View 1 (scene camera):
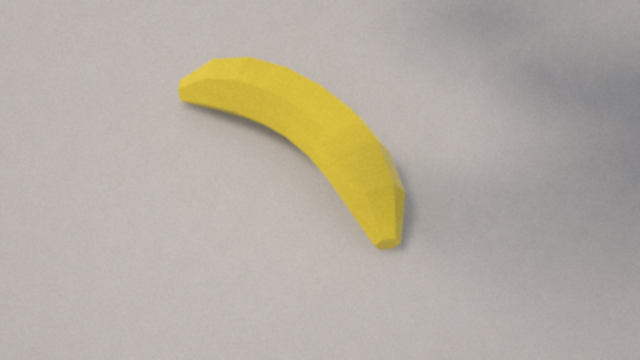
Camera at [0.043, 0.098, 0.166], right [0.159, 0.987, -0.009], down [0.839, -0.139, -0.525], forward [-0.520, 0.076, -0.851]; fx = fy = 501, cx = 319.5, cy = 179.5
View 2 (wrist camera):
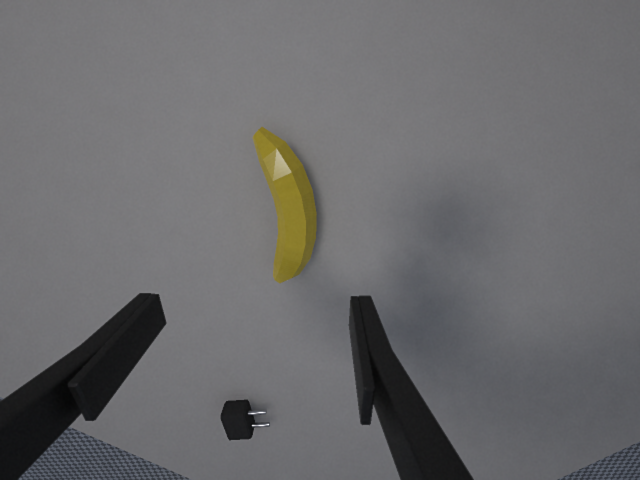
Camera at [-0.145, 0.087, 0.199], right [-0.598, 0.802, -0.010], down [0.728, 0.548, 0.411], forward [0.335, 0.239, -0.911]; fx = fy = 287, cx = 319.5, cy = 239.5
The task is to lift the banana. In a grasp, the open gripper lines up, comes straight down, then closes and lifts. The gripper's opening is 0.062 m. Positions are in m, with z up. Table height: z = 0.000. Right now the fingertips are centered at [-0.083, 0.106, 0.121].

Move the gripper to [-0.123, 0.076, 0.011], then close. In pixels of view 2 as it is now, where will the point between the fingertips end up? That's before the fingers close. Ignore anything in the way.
[287, 130]

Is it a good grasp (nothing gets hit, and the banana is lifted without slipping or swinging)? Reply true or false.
false

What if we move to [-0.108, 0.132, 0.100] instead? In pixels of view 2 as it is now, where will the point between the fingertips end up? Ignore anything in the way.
[358, 266]

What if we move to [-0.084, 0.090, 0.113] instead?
[224, 270]
